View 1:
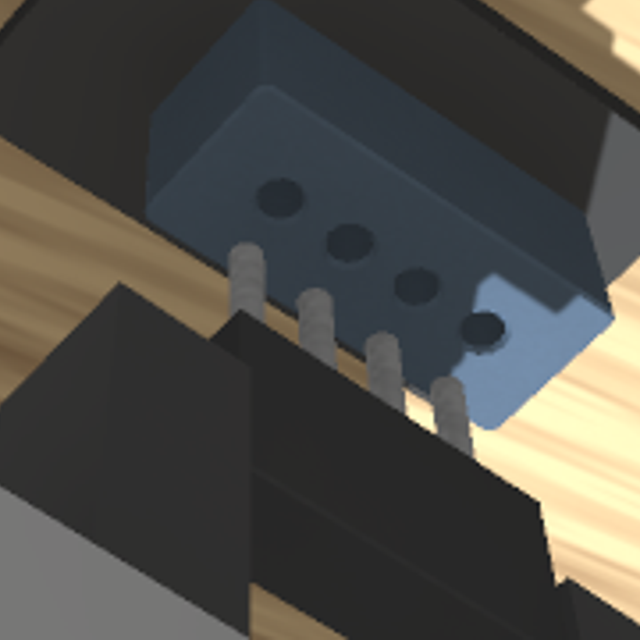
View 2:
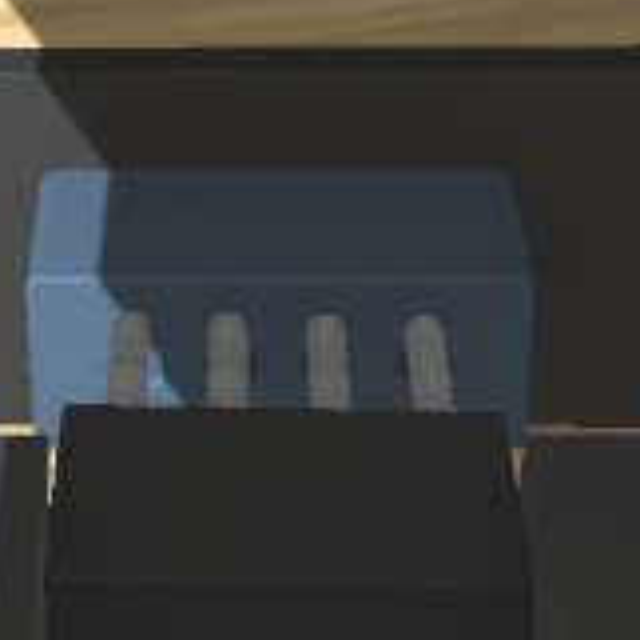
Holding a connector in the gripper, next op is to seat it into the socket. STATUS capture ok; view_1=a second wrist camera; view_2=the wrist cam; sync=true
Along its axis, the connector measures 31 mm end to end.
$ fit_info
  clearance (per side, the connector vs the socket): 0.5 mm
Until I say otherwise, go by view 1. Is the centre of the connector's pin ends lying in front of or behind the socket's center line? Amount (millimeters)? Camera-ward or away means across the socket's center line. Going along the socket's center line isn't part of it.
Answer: 4.2 mm behind

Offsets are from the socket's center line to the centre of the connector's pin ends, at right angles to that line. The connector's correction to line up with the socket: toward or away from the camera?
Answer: Toward

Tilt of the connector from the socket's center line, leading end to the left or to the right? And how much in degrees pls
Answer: 0 degrees

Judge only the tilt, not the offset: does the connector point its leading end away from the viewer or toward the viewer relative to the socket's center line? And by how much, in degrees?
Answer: 0 degrees

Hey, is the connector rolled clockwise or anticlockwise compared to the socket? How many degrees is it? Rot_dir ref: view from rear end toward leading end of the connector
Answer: 1 degree clockwise

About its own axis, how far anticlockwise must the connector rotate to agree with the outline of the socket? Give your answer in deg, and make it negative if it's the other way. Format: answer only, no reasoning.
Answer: 1

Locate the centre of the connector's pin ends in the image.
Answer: (348, 324)

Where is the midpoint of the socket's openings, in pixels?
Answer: (383, 268)

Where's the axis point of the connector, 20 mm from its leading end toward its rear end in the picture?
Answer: (363, 492)

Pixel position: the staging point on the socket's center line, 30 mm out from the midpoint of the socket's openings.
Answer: (415, 526)

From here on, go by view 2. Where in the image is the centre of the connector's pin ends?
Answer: (276, 329)

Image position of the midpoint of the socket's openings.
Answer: (279, 367)

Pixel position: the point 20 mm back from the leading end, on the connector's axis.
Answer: (282, 513)

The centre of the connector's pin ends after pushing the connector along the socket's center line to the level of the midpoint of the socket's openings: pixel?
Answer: (276, 313)

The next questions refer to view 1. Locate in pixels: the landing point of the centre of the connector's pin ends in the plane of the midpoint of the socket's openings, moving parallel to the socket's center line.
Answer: (347, 309)
